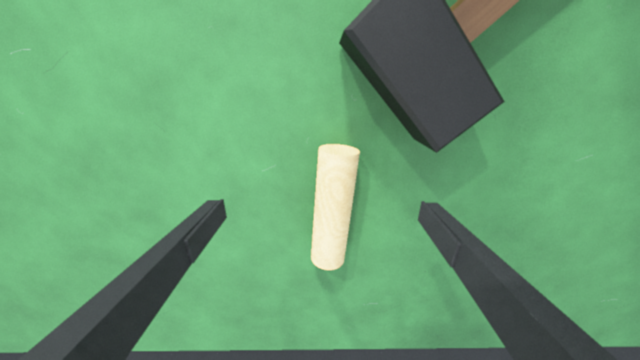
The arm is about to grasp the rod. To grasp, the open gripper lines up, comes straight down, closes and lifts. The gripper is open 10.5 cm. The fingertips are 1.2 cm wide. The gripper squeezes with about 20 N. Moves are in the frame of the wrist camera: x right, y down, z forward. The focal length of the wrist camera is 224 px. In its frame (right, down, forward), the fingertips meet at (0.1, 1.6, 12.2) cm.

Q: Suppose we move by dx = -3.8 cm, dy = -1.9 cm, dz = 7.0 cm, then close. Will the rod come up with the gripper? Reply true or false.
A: false

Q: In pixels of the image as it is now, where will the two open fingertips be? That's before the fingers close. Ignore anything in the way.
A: (215, 175) and (338, 176)

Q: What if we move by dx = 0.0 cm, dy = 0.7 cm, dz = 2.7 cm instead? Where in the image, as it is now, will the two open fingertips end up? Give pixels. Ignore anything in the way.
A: (242, 213) and (400, 215)

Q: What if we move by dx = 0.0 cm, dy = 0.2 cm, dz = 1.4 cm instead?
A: (235, 209) and (408, 211)

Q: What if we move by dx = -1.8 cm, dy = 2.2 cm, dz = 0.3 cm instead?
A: (195, 246) and (385, 249)

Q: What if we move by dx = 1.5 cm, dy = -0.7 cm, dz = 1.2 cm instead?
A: (260, 193) and (435, 195)
